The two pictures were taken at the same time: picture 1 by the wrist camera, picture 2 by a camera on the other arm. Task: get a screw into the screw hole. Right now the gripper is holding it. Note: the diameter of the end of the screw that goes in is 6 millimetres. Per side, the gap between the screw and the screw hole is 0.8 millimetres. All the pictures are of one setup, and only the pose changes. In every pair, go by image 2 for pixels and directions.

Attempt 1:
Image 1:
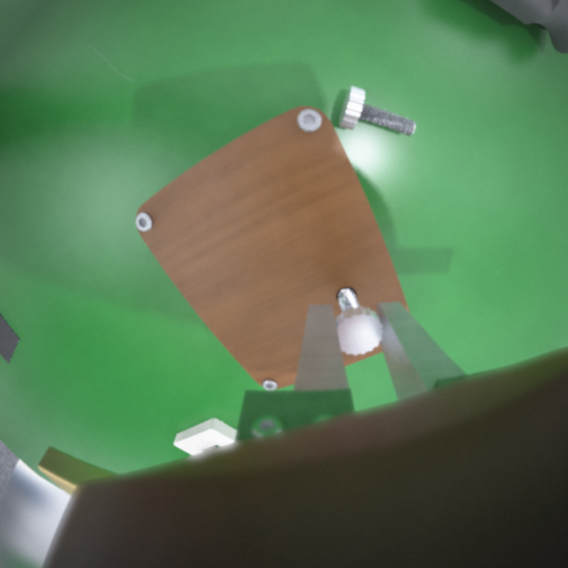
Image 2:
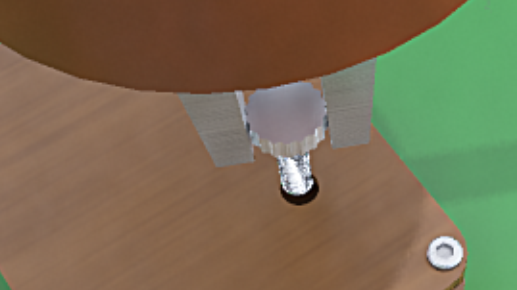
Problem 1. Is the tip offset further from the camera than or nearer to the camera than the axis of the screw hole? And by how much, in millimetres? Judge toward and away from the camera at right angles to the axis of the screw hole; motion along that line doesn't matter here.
Further, 0.7 mm

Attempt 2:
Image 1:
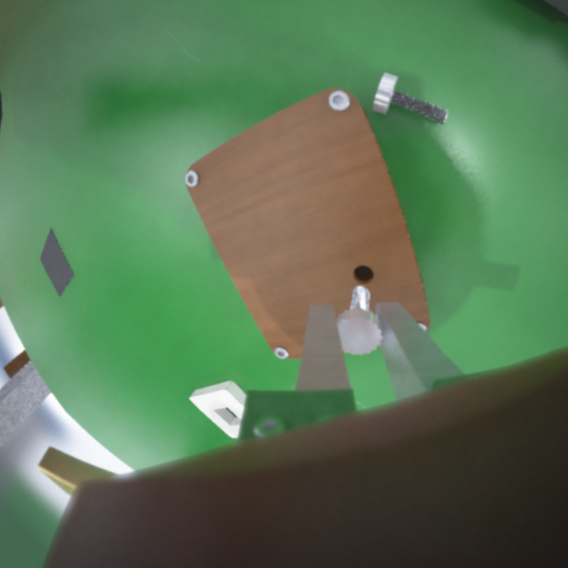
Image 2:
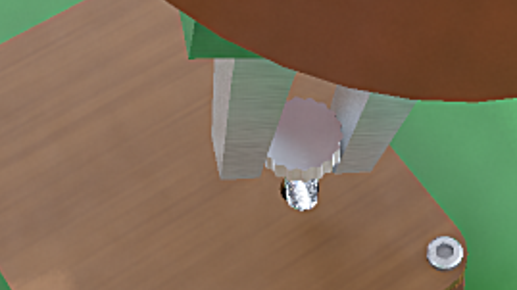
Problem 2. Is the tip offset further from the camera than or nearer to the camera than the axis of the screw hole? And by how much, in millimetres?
Nearer, 4.7 mm

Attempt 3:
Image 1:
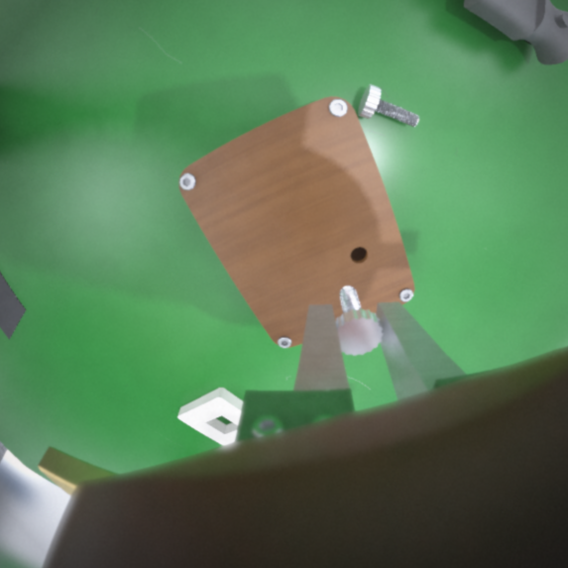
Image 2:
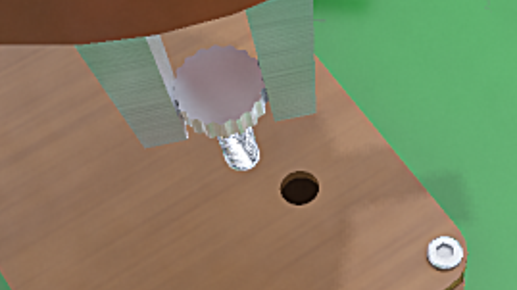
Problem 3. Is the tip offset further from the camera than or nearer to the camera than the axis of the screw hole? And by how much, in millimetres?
Nearer, 4.0 mm

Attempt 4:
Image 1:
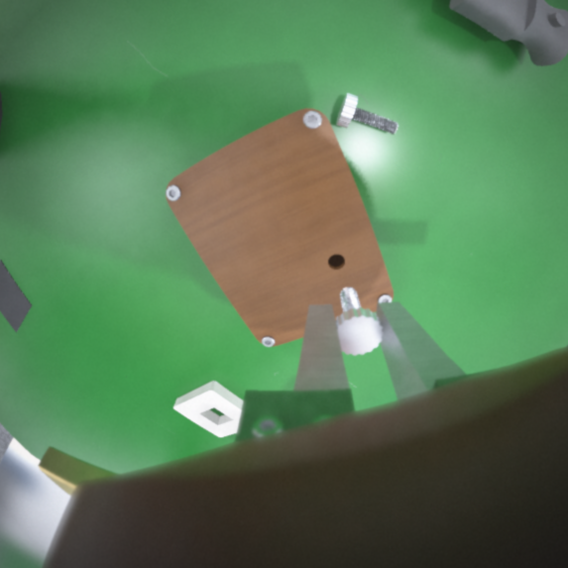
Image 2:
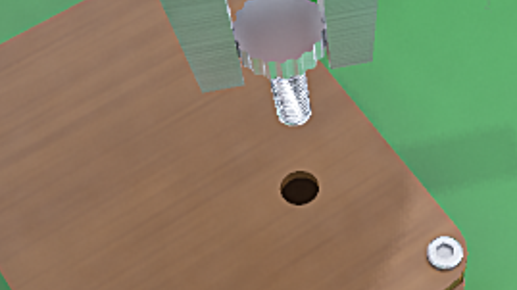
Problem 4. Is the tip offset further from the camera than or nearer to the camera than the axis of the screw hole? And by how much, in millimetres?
Further, 0.4 mm

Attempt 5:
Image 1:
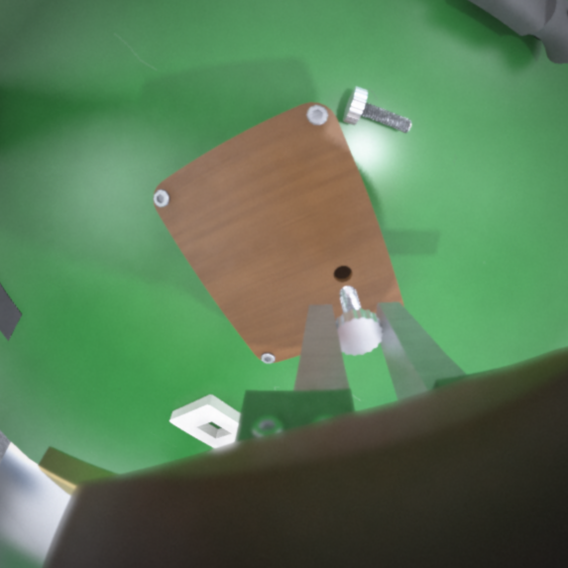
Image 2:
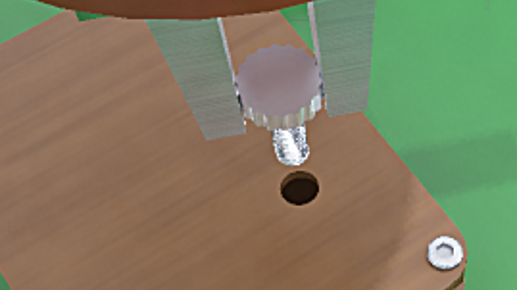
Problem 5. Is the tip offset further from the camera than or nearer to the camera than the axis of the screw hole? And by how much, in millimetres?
0.0 mm
